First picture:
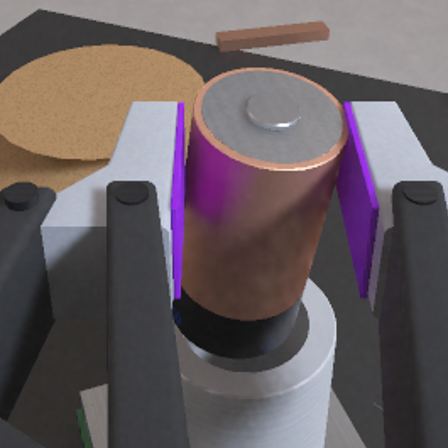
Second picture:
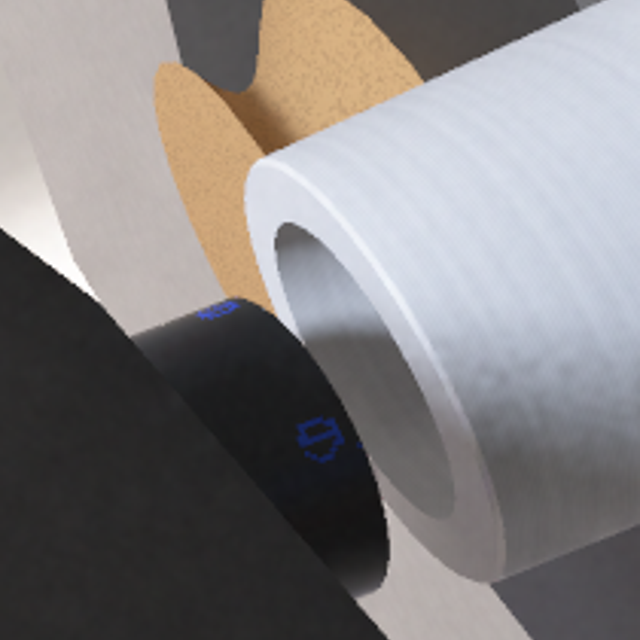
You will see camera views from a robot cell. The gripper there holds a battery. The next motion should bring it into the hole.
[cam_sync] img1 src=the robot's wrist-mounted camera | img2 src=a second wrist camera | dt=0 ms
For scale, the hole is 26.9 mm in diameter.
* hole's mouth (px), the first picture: (244, 319)
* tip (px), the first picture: (232, 302)
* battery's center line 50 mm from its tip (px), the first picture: (272, 113)
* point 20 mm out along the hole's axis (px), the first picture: (247, 247)
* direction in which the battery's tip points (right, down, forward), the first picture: [-0.11, 0.80, 0.59]
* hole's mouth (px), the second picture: (358, 369)
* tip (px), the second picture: (296, 442)
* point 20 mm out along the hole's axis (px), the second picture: (129, 467)
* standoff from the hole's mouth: 7.2 mm
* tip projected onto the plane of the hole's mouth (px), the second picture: (380, 406)
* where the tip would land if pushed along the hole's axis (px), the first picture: (232, 327)

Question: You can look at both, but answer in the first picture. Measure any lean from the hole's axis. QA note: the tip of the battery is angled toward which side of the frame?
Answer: Left

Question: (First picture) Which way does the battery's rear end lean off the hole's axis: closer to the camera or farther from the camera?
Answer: closer

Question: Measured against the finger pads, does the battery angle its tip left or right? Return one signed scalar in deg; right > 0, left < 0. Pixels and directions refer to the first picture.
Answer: -7

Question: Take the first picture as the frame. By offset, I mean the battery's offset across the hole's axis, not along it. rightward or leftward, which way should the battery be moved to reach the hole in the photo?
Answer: rightward

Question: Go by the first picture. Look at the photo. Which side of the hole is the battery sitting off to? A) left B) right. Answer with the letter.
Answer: A

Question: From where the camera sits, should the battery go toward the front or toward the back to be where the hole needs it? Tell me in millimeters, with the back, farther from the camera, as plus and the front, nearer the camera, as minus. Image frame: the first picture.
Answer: +2.3 mm
